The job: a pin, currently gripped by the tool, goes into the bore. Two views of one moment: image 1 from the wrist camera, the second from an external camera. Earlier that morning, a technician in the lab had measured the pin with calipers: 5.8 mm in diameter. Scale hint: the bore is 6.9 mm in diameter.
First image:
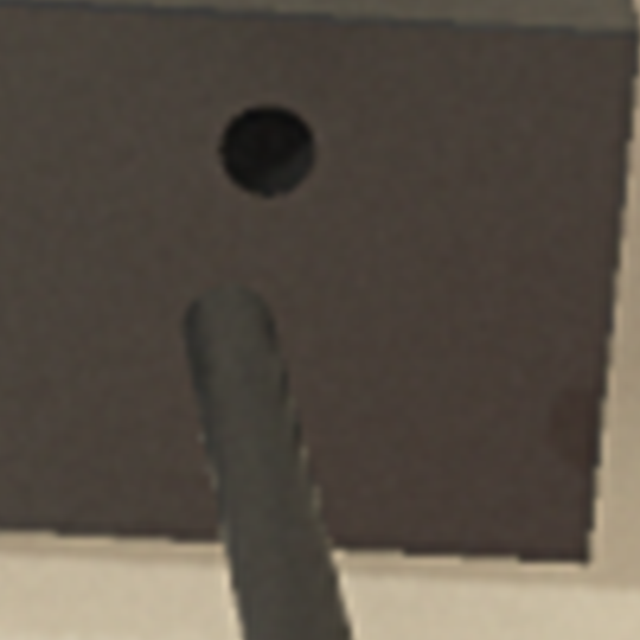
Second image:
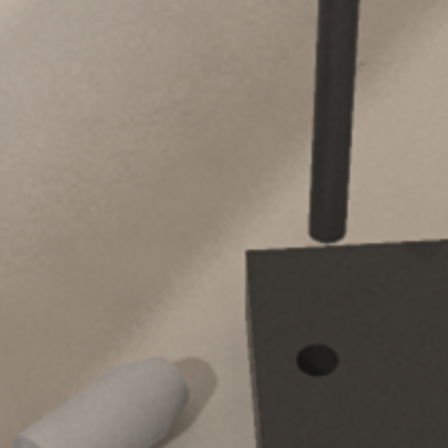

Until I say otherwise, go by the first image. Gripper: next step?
Swing the pin's back end 6.5° left, pivoting on its tip. Move the pin 2.0 mm right and 0.5 mm towards the camera. Then slide it straight in.
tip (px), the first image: (228, 327)
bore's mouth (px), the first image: (267, 151)
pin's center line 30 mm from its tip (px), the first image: (275, 541)
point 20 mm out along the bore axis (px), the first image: (263, 250)
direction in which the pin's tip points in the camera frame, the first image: [-0.08, -0.43, 0.90]
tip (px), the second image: (327, 231)
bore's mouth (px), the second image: (317, 360)
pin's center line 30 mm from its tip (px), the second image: (335, 68)
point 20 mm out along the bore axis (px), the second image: (320, 277)
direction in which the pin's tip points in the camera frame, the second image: [0.06, 0.69, 0.72]
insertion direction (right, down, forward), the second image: [0.09, 0.61, 0.79]
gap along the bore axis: 32.6 mm
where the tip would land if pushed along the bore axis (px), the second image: (321, 369)
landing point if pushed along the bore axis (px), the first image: (239, 156)

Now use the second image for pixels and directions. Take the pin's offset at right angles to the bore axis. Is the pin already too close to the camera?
Yes

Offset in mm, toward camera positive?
1.9 mm
